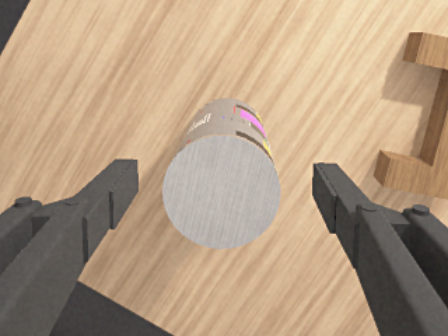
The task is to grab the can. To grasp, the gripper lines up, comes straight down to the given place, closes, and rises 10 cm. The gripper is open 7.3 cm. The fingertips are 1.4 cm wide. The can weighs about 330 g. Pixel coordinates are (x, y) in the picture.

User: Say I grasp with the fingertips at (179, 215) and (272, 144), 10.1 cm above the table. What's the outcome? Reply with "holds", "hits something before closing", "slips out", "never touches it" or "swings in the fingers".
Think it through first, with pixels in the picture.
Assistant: Way in: clear.
The fingers overlap it by 2.1 cm from their tips.
Width at the pads: 6.5 cm
Once gripped, the pads press on it head-on.
Weight: about 330 g
Center of mass: (224, 157), 0.2 cm horizontally from the middle of where it's gripped
The pads can hold that.
Answer: holds
